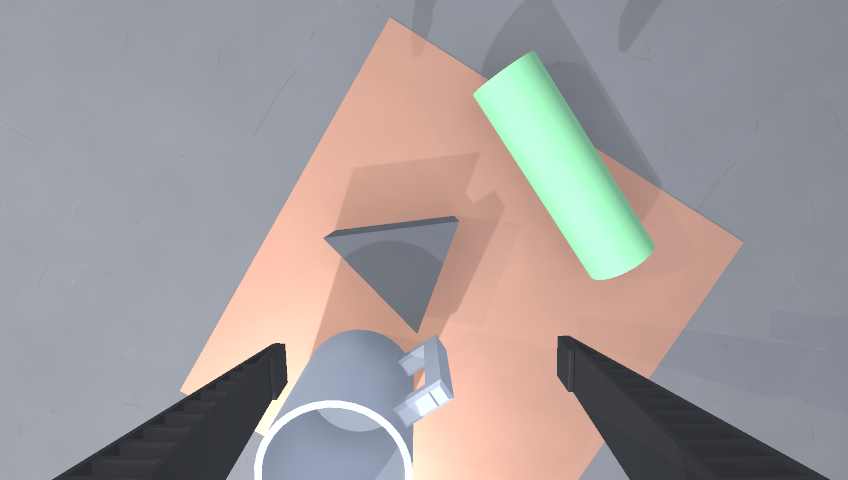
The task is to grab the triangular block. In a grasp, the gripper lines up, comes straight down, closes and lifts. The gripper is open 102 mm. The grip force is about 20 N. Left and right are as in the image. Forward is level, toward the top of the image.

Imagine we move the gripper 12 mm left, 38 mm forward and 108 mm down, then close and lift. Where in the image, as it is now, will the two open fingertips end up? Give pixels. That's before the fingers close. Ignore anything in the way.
[314, 229] and [485, 225]

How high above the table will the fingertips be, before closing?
22 mm

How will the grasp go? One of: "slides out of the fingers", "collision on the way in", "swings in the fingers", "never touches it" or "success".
success
